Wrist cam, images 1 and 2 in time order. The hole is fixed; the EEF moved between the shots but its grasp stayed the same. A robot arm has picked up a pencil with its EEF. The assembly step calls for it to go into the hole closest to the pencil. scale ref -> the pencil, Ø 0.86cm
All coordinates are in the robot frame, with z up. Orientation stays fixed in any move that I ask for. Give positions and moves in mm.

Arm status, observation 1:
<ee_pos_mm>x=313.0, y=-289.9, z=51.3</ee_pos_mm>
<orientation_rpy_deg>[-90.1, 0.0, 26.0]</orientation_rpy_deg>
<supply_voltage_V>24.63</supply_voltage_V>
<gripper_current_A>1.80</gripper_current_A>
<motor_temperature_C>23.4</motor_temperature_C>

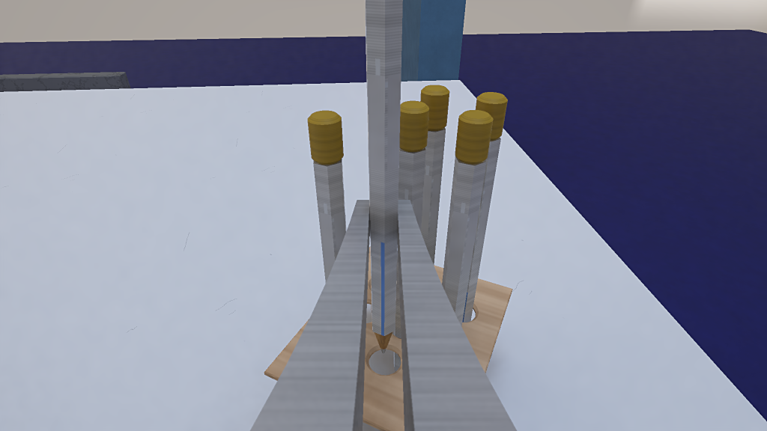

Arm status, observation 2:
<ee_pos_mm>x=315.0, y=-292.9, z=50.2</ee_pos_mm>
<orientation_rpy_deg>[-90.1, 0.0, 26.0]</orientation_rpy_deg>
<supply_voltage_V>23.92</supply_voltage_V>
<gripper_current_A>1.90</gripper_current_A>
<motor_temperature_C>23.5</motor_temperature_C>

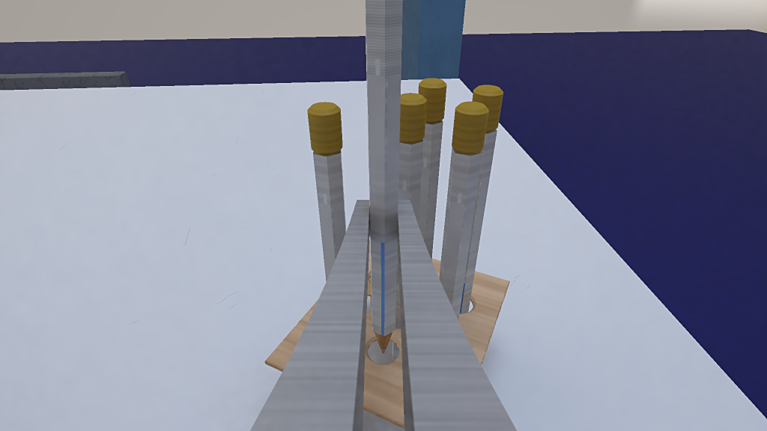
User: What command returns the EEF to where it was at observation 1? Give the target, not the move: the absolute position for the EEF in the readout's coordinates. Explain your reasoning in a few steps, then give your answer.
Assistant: Now at x=315.0, y=-292.9, z=50.2
Move by x=-2.0, y=3.0, z=1.1
x: 315.0 - 2.0 = 313.0
y: -292.9 + 3.0 = -289.9
z: 50.2 + 1.1 = 51.3
Final answer: x=313.0, y=-289.9, z=51.3
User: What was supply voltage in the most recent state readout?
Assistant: 23.92 V
